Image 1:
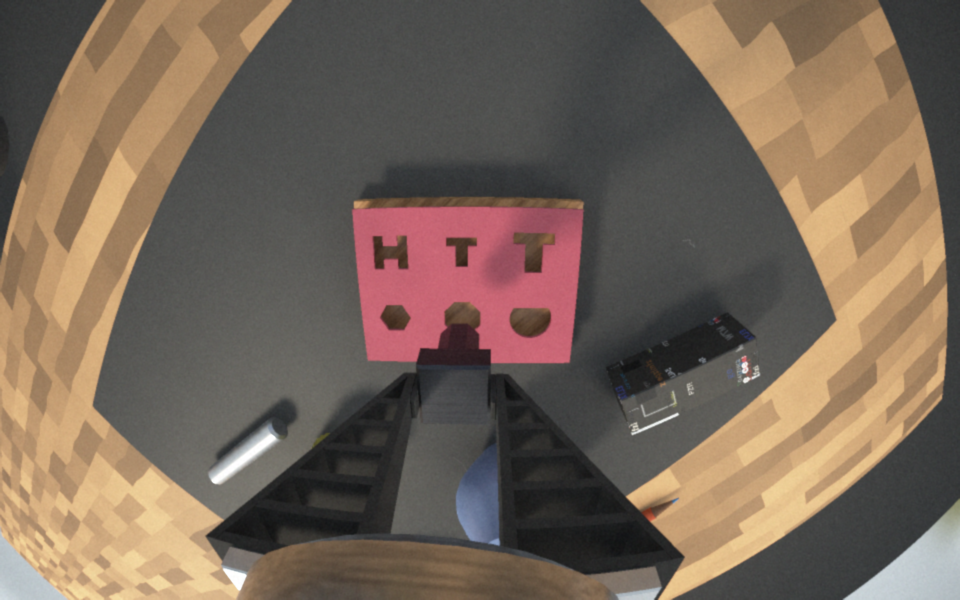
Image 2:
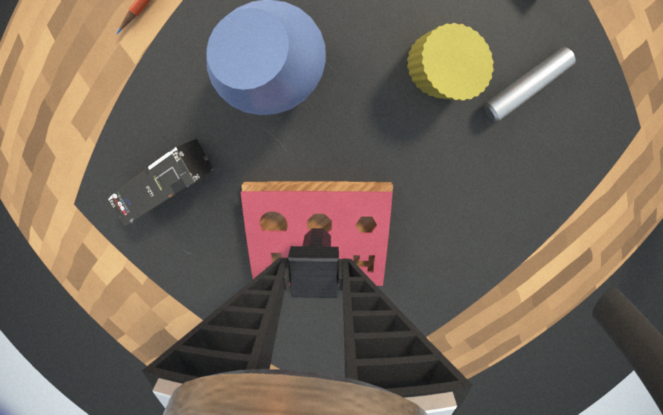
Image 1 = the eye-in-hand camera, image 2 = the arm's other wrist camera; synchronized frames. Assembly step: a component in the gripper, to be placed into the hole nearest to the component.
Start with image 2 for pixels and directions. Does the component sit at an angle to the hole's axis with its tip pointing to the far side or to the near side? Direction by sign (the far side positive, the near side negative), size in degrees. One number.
0
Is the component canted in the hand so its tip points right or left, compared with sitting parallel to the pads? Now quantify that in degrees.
0°
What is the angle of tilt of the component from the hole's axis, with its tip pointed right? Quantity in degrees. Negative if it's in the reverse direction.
0
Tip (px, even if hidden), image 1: (460, 340)
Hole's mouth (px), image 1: (462, 318)
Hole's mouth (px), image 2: (319, 225)
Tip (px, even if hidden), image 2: (317, 239)
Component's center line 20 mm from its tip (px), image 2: (316, 257)
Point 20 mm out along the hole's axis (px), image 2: (318, 240)
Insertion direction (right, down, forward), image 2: [0.01, -0.39, 0.92]
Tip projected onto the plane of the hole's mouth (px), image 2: (319, 224)
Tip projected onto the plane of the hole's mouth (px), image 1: (462, 319)
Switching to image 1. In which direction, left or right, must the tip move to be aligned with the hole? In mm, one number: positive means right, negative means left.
-0.1
